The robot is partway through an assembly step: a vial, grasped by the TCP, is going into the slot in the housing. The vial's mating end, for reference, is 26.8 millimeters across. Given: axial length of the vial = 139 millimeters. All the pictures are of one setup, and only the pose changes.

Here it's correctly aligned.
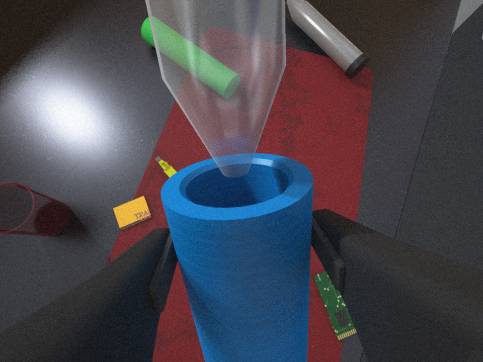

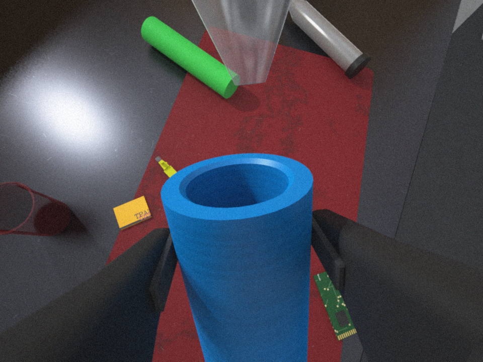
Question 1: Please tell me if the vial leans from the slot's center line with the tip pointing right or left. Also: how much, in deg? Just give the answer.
0°

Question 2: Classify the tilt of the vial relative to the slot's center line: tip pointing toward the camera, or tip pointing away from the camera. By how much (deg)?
Toward, 2°
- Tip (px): (250, 83)
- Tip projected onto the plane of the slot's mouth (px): (257, 177)
